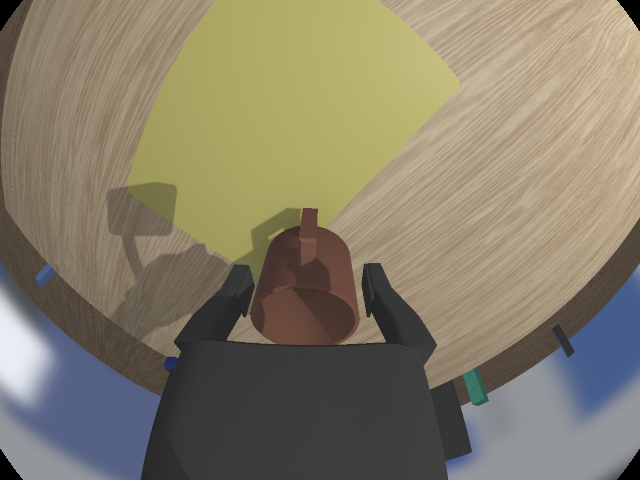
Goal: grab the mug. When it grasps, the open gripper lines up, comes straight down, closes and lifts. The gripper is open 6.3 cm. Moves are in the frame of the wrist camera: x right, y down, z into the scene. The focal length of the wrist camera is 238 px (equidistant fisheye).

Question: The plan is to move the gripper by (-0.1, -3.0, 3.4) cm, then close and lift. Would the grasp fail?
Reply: No.

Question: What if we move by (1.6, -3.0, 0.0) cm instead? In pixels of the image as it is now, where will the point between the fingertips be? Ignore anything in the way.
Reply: (335, 222)

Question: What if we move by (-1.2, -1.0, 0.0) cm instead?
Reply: (284, 258)

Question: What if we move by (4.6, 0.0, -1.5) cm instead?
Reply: (394, 278)

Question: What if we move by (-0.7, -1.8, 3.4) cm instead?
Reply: (298, 243)

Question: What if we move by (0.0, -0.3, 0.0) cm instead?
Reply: (306, 269)

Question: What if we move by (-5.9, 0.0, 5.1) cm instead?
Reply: (237, 264)

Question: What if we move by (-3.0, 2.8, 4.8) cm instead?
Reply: (272, 300)

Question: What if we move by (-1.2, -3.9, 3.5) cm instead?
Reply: (292, 213)
